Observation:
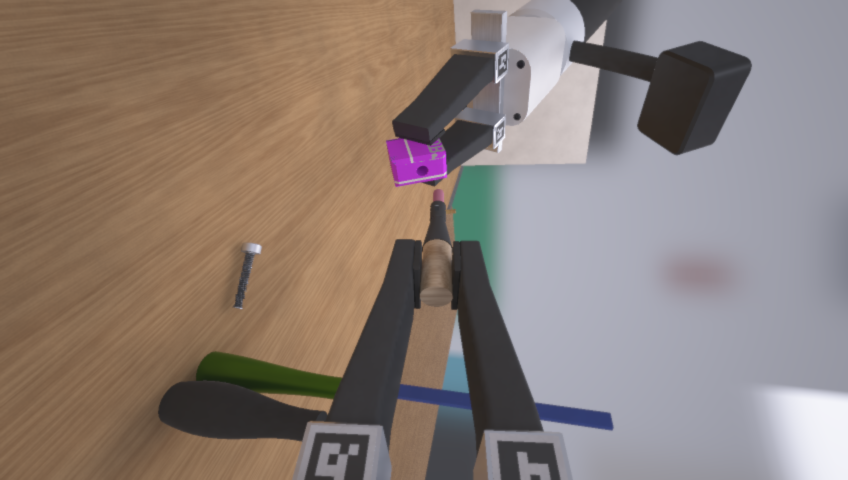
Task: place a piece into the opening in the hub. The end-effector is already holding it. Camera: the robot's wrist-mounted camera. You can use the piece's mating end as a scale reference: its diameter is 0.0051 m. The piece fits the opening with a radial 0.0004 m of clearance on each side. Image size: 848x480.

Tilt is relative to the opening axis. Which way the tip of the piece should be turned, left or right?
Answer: It should be turned to the left.

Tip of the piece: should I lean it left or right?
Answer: Left.

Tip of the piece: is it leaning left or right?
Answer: Right.

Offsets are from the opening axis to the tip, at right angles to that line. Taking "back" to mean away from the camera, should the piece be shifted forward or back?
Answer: forward

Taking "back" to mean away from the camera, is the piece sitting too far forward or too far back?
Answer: too far back

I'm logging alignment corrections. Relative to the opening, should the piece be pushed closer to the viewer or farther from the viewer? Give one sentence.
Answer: It should be pushed closer to the viewer.

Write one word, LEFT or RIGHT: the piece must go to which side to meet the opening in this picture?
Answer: LEFT

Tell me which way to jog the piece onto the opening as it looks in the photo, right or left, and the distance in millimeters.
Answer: Left, 3 millimeters
